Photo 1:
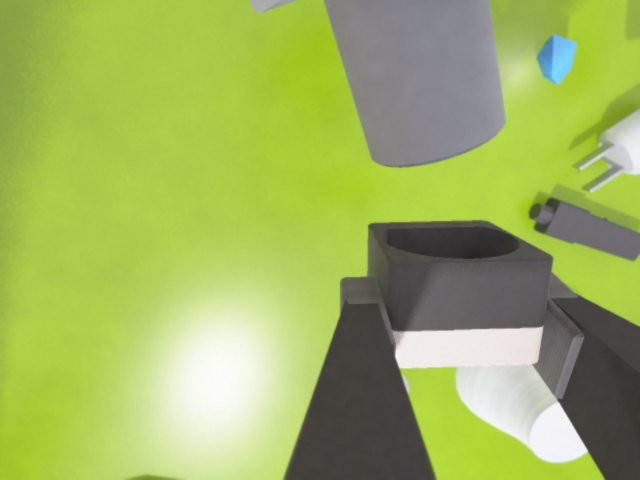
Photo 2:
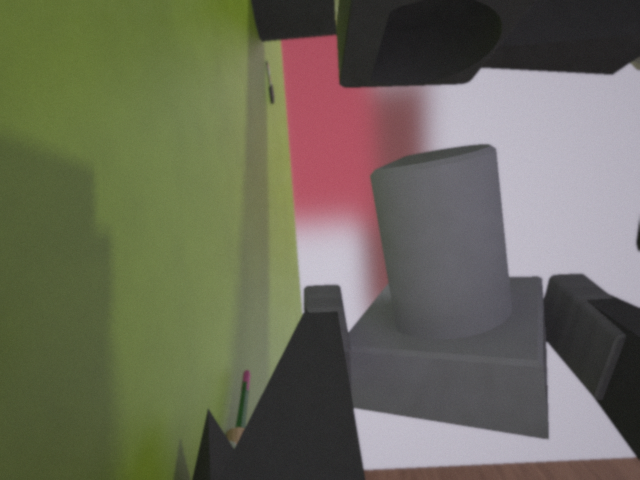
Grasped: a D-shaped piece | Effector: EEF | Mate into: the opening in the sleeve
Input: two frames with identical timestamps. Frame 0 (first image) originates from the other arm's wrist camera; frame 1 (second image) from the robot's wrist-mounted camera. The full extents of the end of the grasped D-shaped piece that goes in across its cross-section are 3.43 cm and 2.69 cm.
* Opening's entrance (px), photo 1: (447, 237)
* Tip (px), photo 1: (435, 141)
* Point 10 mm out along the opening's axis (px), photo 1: (449, 202)
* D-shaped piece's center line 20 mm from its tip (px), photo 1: (417, 62)
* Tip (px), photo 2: (423, 156)
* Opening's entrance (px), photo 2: (422, 49)
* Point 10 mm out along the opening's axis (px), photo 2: (425, 87)
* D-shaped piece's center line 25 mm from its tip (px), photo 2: (436, 248)
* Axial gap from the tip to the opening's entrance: 26 mm
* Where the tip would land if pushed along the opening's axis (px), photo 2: (416, 59)
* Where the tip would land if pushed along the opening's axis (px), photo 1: (429, 237)
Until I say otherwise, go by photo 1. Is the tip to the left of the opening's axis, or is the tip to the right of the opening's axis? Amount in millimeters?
5 mm left
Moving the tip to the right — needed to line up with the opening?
Yes
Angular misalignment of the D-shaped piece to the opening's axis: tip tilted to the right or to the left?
Right
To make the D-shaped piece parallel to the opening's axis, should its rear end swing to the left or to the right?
Right
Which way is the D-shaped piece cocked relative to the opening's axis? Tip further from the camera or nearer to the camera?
Further
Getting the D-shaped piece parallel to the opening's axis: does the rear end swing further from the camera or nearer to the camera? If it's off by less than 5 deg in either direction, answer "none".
Further
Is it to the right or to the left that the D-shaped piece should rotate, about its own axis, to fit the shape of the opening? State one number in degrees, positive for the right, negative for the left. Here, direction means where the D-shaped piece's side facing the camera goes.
-31.7
